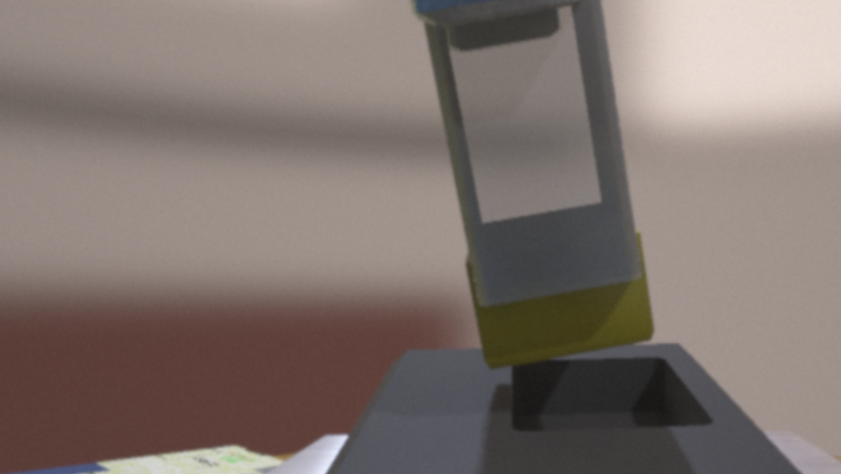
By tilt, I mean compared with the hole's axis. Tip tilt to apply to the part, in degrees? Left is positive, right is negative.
+9°

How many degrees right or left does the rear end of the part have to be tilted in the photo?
9° right.

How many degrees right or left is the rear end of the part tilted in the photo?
9° left.

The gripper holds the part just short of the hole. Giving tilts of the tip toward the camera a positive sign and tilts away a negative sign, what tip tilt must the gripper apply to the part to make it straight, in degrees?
+6°

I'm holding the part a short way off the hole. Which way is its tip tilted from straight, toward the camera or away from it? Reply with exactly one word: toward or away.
away

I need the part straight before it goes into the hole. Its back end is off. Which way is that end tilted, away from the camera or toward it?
Toward the camera.

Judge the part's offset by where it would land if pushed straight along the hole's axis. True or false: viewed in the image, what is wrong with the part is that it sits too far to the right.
False
